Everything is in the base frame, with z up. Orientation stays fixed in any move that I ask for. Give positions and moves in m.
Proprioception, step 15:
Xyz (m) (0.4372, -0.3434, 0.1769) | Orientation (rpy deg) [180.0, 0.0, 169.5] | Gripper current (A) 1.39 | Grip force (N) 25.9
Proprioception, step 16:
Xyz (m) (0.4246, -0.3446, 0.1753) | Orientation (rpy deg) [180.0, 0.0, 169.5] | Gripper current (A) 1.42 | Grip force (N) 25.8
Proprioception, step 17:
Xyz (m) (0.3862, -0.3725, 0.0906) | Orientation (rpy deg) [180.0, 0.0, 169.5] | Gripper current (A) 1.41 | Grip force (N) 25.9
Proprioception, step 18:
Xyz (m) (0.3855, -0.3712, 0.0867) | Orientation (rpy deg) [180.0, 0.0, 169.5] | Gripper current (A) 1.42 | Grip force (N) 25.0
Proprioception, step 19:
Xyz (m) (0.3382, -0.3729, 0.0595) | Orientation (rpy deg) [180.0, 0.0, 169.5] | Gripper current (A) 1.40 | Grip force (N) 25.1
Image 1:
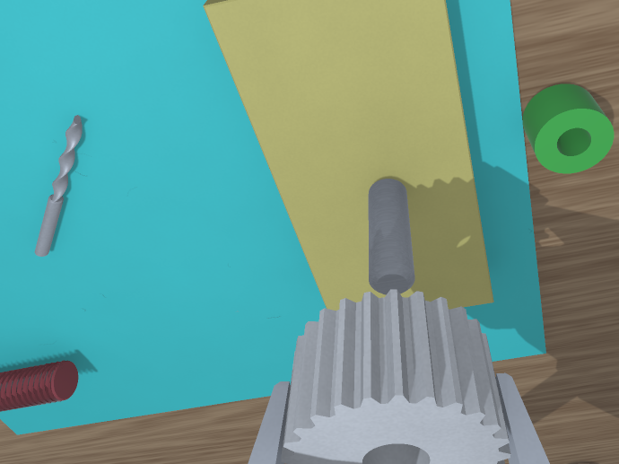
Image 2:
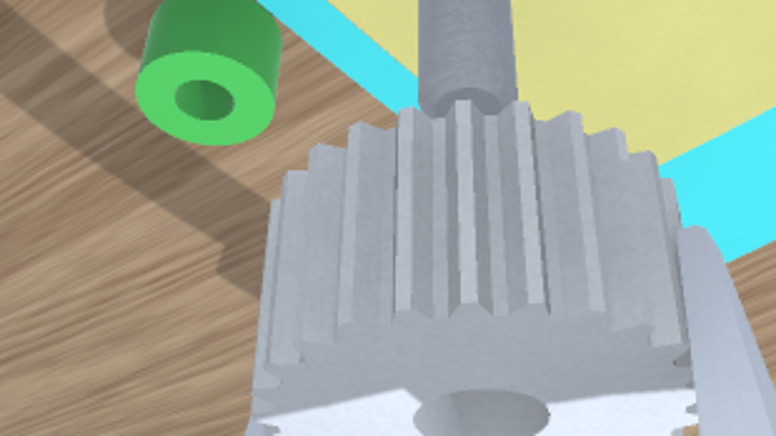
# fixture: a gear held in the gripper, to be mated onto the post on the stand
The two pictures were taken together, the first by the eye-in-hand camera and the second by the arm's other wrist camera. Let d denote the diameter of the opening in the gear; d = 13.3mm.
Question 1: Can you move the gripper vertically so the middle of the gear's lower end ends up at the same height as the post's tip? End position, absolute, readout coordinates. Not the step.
(0.3382, -0.3729, 0.0398)
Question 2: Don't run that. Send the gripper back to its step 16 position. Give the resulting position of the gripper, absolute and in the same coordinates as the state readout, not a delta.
(0.4246, -0.3446, 0.1753)
